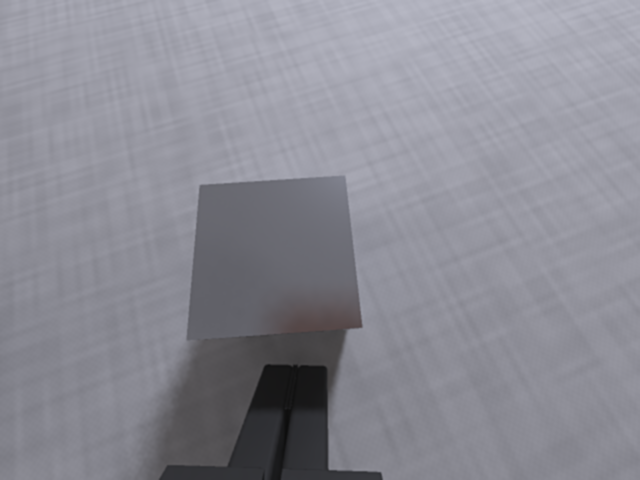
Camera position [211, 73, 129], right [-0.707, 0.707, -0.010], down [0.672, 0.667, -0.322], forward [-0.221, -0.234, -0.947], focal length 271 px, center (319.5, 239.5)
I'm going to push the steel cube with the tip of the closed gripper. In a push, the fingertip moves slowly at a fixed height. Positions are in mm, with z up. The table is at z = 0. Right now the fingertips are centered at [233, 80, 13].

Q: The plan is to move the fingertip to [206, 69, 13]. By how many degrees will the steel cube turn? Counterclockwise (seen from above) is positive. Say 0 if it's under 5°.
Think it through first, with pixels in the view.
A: The push goes from [295, 389] to [324, 315].
In the view, it goes mostly up.
The center of mass is at [284, 267]. Projected to the push's height, it's at [288, 273].
The push's line passes right of the center of mass.
Pushing up, right of the center of mass, turns it counterclockwise.
Answer: 13

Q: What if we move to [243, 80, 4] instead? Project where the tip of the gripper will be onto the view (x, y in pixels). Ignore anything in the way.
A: [279, 404]
